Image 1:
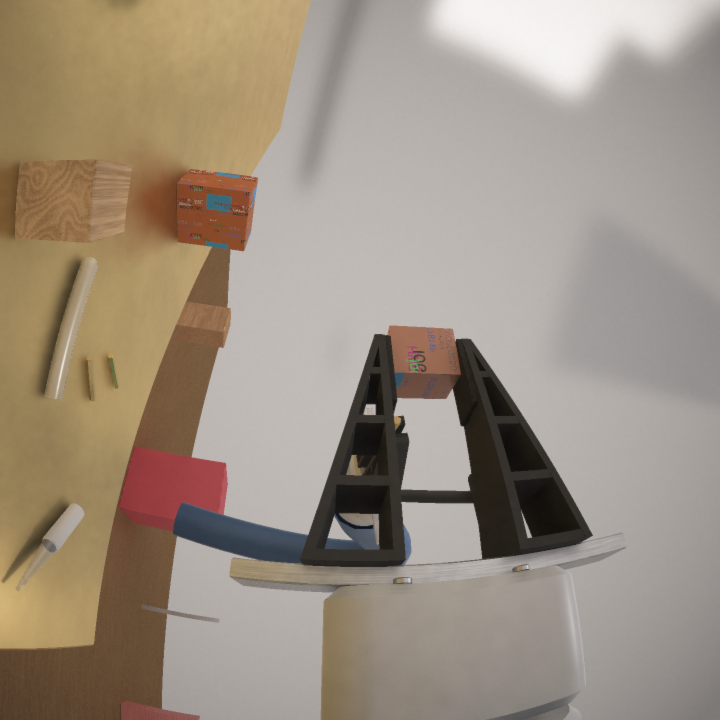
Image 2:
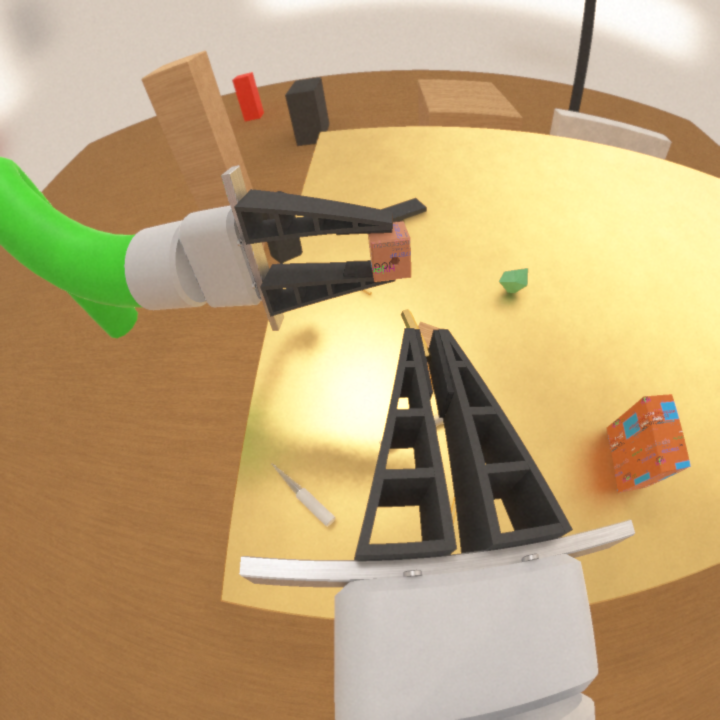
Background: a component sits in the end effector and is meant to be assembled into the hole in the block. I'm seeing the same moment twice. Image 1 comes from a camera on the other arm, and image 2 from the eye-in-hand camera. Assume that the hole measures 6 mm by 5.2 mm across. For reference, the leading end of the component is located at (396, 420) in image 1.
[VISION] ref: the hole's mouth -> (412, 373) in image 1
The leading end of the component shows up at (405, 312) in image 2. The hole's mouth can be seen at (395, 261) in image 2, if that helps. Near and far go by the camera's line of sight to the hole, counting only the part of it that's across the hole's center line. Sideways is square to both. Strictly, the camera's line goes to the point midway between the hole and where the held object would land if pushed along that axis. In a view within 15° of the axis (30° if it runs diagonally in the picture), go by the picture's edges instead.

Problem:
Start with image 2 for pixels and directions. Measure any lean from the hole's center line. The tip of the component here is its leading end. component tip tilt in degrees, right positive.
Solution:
-7
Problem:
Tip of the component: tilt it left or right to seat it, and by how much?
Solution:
Right by 7°
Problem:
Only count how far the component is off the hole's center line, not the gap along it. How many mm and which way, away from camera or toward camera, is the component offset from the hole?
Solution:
0.8 mm toward the camera.
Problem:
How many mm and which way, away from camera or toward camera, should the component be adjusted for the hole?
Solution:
0.8 mm away from the camera.
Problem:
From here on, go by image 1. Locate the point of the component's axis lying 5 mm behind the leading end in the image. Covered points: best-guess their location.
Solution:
(395, 422)
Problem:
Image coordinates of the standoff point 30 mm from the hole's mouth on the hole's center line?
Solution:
(401, 402)
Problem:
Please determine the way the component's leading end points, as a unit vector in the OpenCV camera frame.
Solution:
[0.04, -0.43, -0.90]
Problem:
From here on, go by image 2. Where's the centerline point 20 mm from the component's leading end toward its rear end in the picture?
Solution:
(418, 340)
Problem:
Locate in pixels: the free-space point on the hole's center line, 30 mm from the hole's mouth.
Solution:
(403, 290)
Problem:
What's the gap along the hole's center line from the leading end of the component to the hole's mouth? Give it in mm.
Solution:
48.8 mm
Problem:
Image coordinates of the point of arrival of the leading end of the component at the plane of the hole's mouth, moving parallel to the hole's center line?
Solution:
(391, 261)
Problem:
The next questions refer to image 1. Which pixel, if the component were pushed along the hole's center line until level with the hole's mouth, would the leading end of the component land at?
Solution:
(413, 378)
